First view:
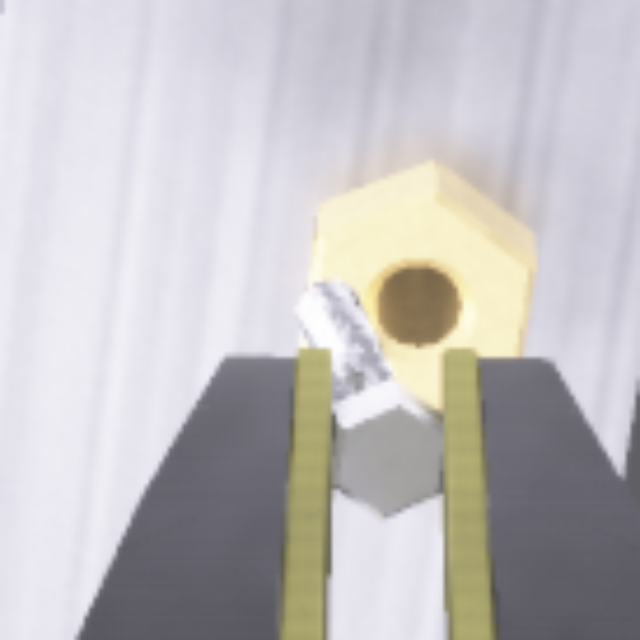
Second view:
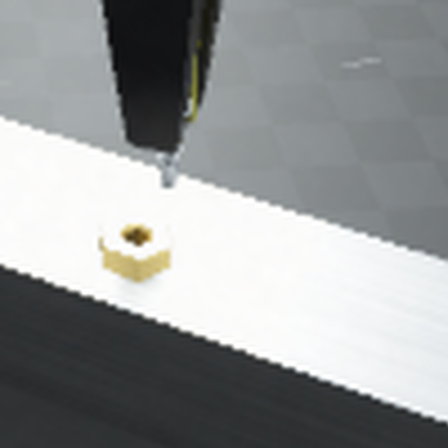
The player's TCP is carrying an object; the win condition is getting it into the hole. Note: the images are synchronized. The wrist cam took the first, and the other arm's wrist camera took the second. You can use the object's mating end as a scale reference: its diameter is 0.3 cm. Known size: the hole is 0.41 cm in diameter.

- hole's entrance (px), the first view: (418, 311)
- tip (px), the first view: (328, 309)
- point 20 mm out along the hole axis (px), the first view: (422, 495)
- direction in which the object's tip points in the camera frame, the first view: [-0.11, -0.20, 0.97]
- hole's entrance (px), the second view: (136, 234)
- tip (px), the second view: (167, 183)
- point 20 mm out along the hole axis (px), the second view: (143, 124)
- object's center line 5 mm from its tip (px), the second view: (169, 159)
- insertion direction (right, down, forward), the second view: [-0.02, 0.81, 0.58]
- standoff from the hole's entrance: 7 mm
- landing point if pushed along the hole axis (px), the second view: (164, 223)
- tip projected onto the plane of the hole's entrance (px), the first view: (331, 248)

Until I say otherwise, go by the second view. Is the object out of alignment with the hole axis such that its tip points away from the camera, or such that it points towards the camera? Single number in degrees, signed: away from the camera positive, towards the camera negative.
9

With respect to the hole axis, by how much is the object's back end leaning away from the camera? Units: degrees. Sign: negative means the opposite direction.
-9

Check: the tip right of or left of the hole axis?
right

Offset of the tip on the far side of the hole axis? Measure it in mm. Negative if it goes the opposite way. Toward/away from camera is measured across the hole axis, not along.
3

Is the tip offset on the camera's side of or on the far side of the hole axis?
far side

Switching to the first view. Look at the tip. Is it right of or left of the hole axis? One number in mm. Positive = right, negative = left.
-4
